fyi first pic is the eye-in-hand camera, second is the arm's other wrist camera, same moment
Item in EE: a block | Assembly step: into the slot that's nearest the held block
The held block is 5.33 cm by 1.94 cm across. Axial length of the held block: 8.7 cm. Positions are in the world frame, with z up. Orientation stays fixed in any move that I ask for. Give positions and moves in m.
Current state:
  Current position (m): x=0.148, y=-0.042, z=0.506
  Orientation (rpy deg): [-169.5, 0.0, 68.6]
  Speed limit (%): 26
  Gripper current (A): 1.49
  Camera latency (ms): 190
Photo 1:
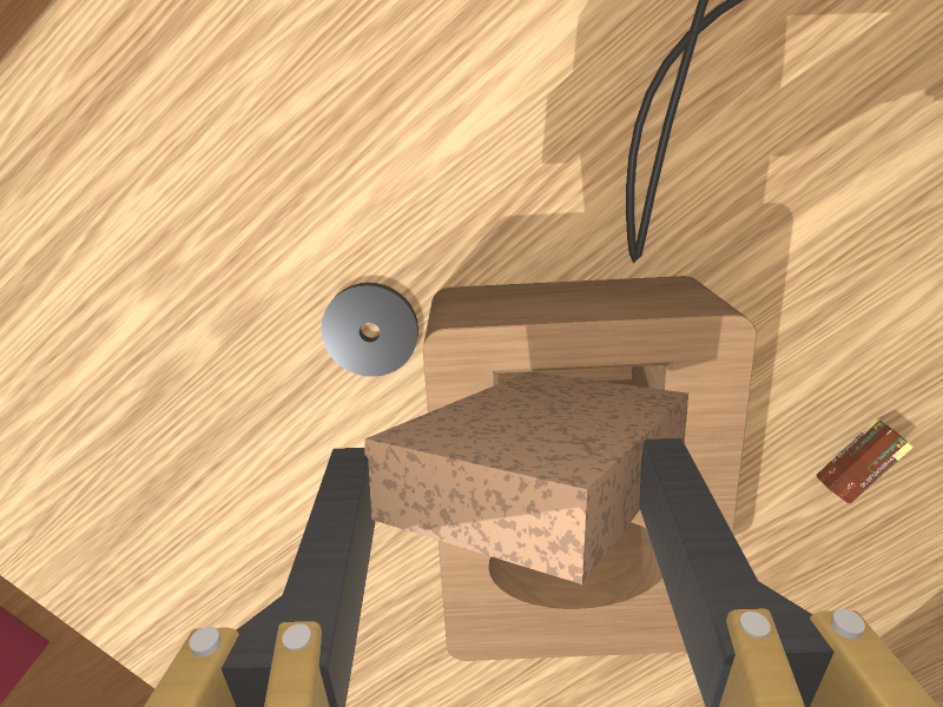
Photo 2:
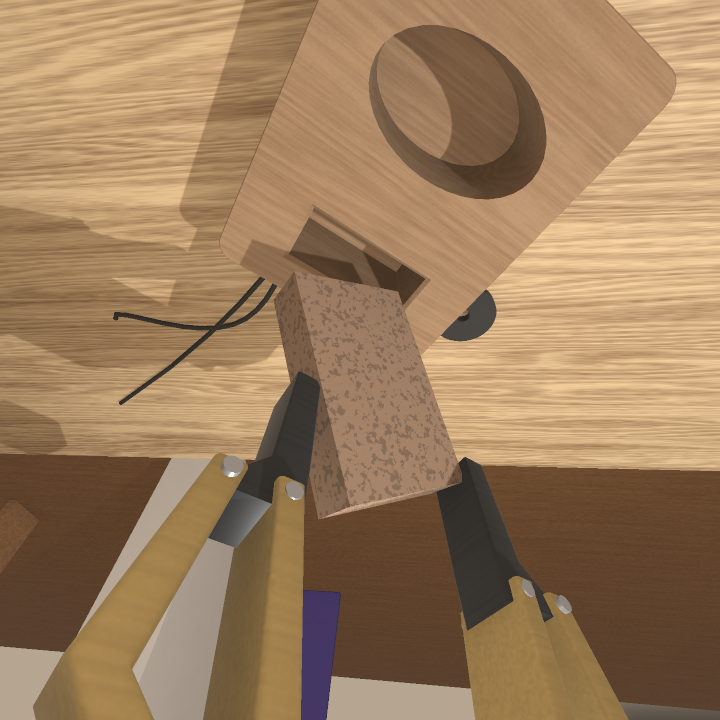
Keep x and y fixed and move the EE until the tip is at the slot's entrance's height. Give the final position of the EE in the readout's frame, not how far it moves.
x=0.148, y=-0.042, z=0.487
